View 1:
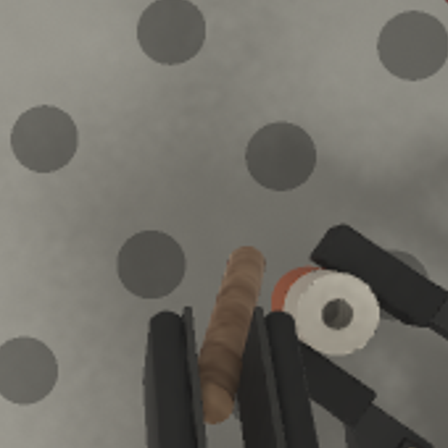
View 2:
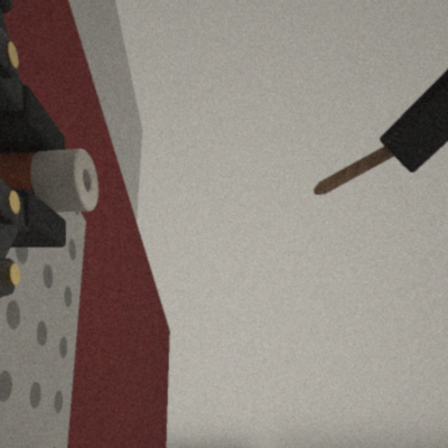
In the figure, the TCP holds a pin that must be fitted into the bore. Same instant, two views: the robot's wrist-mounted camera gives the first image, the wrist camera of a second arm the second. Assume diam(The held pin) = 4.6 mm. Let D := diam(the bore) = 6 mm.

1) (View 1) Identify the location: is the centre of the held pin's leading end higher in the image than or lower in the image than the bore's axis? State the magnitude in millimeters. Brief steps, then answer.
Tip at (249, 254), bore at (338, 314)
Gap along the axis ≈ 66.0 mm
Pushed straight in, it lands at (193, 241)
Its miss has a component of 73.3 px toward the top of the picture
Scale that way ≈ 5.12 px/mm
Offset = 73.3 / 5.12 = 14.3 mm
=> 14.3 mm higher
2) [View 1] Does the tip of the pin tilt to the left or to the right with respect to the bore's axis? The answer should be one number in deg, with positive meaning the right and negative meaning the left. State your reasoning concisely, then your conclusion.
Tip at (249, 254)
30 mm back along its center line: (216, 377)
If it were straight, that would be at (301, 266)
The difference has a component of 78.8 px to the left
At about 10.34 px/mm, that's 78.8 / 10.34 = 7.6 mm
Its back end leans asin(7.6 / 30) = 15° that way, so its tip points to the right
=> 15
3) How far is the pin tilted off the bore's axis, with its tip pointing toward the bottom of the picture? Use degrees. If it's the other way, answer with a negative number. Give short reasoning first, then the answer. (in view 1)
Tip at (249, 254)
30 mm back along its center line: (216, 377)
If it were straight, that would be at (301, 266)
The difference has a component of 115.6 px toward the bottom of the picture
At about 10.21 px/mm, that's 115.6 / 10.21 = 11.3 mm
Its back end leans asin(11.3 / 30) = 22° that way, so its tip points toward the top of the picture
=> -22
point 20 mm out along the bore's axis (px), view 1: (367, 326)
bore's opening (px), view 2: (87, 180)
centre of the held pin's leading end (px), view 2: (314, 192)
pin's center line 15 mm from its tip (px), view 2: (355, 169)
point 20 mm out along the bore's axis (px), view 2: (158, 176)
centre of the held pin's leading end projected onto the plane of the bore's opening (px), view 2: (123, 200)
